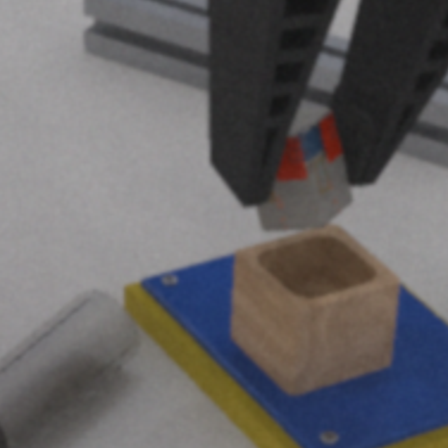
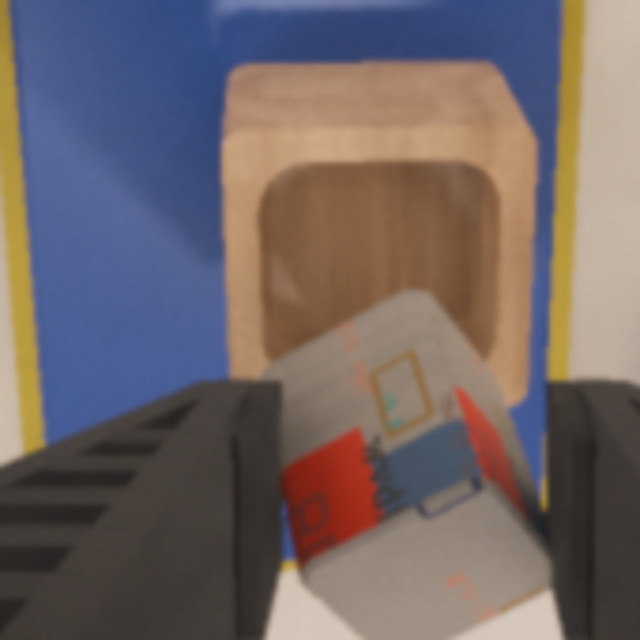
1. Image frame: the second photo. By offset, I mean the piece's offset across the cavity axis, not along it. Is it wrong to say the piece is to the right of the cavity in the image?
Yes

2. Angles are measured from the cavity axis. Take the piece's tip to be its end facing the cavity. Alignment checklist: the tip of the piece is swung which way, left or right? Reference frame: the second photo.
left

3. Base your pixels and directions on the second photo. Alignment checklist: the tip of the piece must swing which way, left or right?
right

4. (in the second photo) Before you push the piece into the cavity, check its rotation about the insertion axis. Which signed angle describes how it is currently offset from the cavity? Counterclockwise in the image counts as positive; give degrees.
+31.7°

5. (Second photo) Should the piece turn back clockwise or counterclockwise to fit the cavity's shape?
clockwise

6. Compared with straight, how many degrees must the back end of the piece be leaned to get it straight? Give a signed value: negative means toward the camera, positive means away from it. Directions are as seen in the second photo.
-20.7°

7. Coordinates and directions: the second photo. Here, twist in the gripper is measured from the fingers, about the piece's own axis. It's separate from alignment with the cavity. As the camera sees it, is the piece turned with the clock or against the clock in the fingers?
against

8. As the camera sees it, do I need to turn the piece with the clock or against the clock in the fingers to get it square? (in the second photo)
with

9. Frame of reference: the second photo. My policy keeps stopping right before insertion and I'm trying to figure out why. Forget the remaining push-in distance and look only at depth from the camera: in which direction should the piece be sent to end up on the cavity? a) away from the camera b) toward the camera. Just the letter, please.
b

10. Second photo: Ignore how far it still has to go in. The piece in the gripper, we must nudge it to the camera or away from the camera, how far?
To the camera, 6.1 mm.
